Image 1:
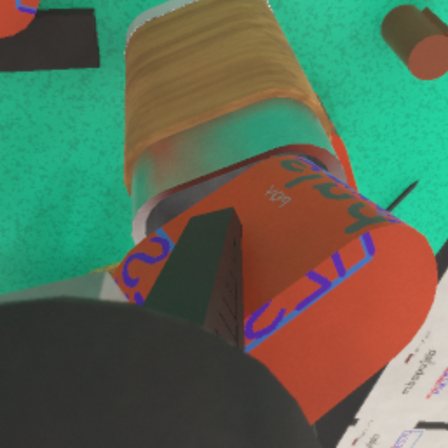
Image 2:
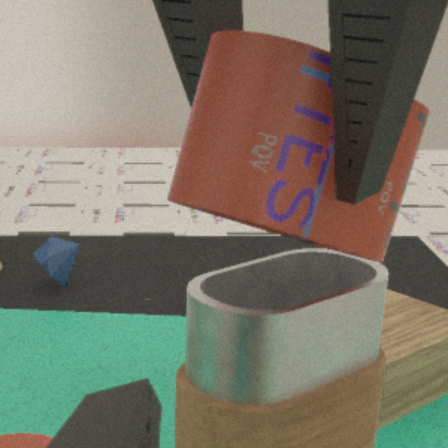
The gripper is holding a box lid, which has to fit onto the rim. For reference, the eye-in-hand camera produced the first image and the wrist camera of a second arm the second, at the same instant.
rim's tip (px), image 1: (240, 213)
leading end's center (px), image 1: (227, 253)
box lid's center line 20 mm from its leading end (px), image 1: (275, 305)
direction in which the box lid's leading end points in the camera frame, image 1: [-0.45, -0.34, 0.83]
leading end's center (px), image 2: (278, 232)
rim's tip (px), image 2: (290, 278)
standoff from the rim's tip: 11.3 mm
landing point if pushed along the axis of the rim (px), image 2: (275, 282)
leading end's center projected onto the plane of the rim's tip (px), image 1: (221, 219)
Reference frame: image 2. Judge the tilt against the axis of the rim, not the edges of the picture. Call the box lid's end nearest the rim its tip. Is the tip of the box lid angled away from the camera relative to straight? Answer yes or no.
no
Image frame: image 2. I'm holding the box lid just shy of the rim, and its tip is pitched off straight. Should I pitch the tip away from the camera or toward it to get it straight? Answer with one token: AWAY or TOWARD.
AWAY
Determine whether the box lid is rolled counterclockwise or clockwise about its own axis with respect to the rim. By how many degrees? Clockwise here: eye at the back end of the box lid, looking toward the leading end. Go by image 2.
0 degrees
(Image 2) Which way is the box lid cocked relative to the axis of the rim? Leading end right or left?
left
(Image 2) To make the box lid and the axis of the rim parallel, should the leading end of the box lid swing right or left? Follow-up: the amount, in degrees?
12 degrees right
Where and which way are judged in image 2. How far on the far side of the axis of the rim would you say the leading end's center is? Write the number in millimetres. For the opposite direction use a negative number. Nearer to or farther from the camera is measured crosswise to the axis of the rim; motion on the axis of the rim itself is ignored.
-3.3
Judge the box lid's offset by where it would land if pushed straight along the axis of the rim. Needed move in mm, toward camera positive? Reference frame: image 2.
-3.3 mm
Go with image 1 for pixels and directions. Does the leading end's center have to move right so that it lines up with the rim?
yes
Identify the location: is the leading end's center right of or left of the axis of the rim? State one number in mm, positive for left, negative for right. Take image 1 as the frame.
4.6
